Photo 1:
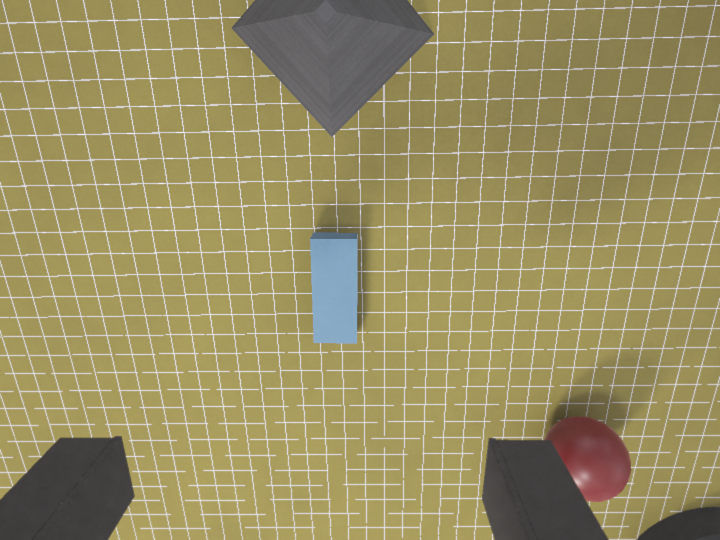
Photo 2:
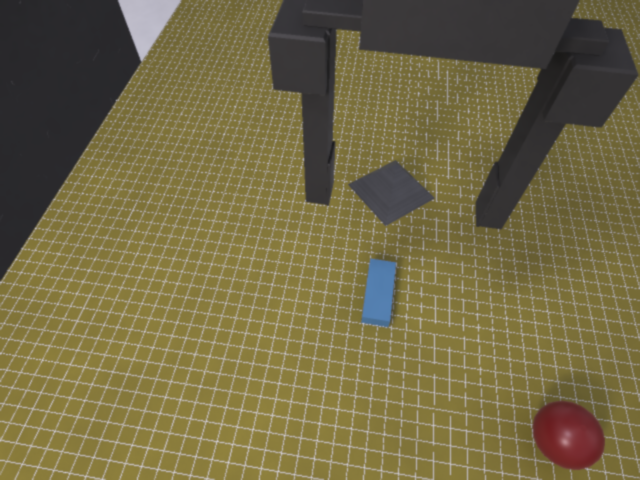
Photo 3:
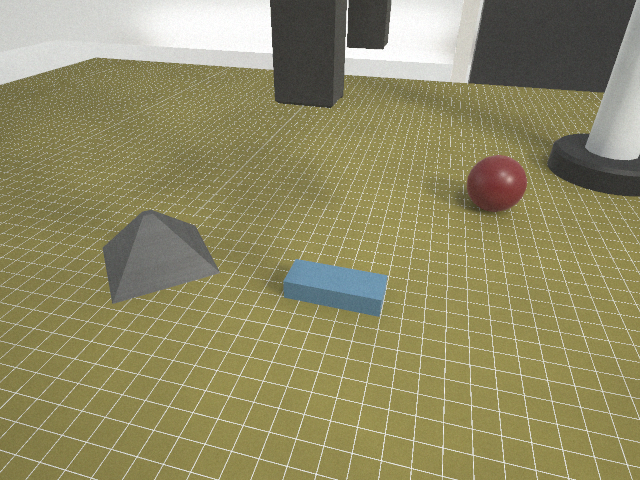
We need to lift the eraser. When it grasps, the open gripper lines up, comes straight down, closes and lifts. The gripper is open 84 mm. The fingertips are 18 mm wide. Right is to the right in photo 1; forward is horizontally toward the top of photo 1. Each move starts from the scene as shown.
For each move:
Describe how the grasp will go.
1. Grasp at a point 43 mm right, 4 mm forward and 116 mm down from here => A finger hits the eraser on the way in.
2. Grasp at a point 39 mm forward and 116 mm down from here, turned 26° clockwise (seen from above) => A finger catches its edge, and pushes it aside.
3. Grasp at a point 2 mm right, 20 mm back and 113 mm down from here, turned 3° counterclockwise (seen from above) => It's held firmly, and lifts cleanly.
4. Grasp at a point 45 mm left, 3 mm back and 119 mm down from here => A finger hits the eraser on the way in.
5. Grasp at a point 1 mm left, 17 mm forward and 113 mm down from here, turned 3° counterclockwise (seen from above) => It's held firmly, and lifts cleanly.
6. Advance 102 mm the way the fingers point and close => The fingers miss it, and close on air.
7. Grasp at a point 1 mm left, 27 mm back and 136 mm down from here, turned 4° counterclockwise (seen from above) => A finger hits the table on the way in.
